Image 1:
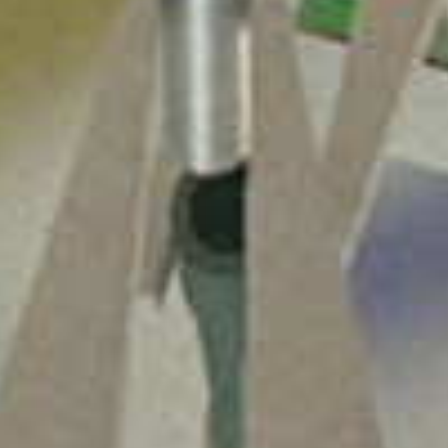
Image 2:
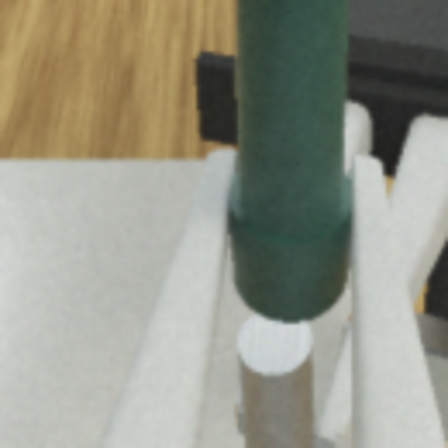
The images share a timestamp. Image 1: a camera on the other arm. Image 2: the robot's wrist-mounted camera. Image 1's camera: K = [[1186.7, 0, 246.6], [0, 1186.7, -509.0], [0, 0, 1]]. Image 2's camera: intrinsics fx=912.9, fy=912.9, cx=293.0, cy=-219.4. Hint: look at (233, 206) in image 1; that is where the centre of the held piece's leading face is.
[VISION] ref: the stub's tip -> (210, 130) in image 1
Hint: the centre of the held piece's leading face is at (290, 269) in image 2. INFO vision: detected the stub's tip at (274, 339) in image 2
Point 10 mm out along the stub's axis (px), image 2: (272, 289)
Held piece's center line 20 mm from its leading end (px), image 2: (291, 170)
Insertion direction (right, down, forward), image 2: [0.03, 0.95, 0.32]
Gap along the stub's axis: 14.3 mm
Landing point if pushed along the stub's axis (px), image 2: (293, 342)
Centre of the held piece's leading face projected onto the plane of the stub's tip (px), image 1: (232, 134)

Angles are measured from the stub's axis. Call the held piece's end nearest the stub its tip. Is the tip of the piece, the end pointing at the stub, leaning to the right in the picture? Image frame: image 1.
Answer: No

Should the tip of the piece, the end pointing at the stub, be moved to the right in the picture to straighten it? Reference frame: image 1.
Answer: Yes

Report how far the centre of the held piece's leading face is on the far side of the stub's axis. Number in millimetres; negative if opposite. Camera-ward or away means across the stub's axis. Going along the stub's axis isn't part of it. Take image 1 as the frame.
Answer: -0.6

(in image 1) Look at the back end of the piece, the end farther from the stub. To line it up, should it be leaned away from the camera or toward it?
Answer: Toward it

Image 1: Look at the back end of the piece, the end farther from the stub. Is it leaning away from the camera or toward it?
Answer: Away
